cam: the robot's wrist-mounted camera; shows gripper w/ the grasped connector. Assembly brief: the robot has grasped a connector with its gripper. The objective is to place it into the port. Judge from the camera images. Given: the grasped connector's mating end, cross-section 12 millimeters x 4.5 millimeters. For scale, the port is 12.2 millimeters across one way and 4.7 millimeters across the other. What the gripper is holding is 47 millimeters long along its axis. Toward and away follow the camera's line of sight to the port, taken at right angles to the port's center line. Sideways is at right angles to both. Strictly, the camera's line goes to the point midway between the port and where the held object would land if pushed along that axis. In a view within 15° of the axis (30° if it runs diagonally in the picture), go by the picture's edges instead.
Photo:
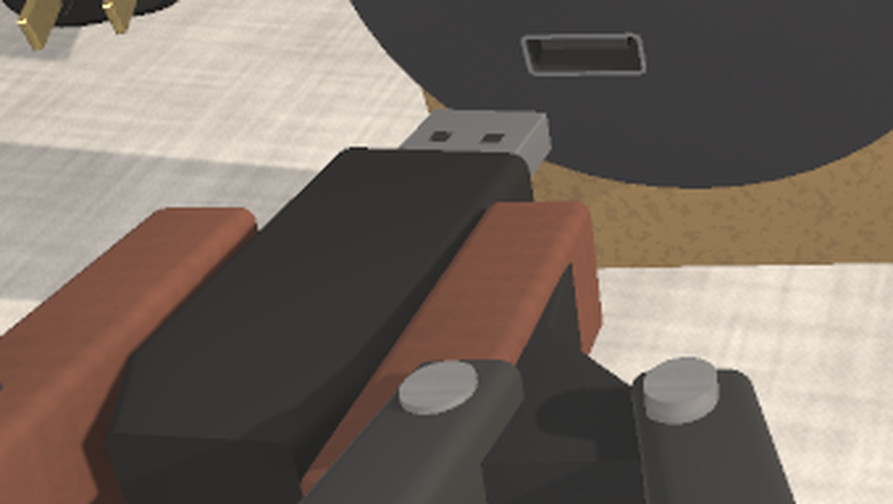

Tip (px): [493, 128]
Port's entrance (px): [584, 54]
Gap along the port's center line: 1.06 cm
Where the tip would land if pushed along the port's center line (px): [520, 64]
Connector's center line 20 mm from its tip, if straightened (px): [429, 279]
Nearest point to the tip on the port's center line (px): [561, 118]

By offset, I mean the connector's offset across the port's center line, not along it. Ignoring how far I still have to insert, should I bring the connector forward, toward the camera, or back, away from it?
I should bring it forward.

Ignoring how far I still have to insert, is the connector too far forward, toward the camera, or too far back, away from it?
It's too far back.

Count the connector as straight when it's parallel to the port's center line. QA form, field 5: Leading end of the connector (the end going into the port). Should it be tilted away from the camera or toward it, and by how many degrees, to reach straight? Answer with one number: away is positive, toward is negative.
-8.9°

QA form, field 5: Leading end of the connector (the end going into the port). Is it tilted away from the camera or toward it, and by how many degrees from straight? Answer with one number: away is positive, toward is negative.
8.9°

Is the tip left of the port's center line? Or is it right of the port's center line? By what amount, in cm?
0.60 cm left

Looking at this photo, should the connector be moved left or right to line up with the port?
It should be moved right.

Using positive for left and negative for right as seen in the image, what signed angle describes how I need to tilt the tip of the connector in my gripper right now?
9.7°
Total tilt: 13.1°
